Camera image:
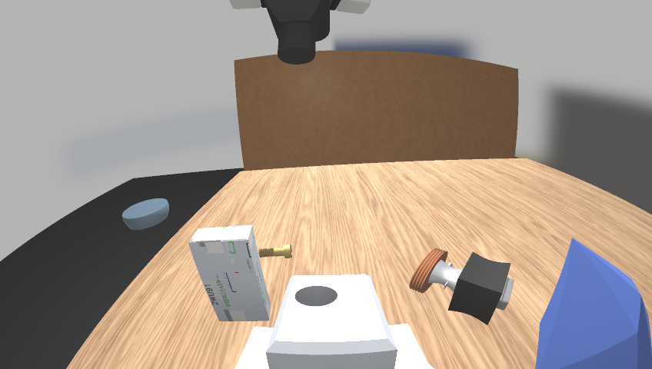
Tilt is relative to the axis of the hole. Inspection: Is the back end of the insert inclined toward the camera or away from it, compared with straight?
The back end is inclined 3.8° away from the camera.
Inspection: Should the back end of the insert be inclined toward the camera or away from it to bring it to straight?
The back end should be inclined 3.8° toward the camera.
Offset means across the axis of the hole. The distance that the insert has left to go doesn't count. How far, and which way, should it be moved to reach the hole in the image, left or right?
4 mm right
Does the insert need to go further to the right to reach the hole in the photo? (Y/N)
Y
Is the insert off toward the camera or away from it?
away
